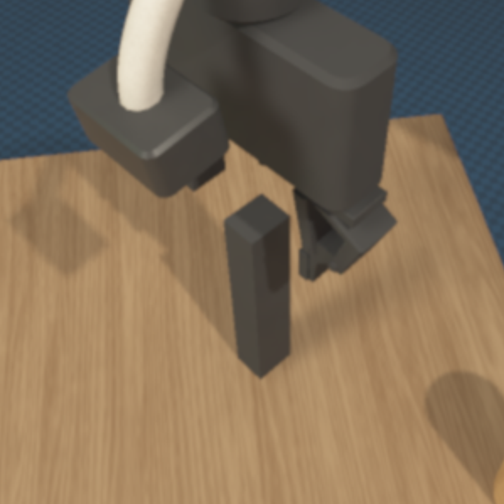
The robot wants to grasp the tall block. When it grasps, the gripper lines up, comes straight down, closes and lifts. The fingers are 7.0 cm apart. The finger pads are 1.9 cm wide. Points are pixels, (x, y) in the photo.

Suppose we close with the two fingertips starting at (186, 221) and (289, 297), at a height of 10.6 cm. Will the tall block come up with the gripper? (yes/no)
yes
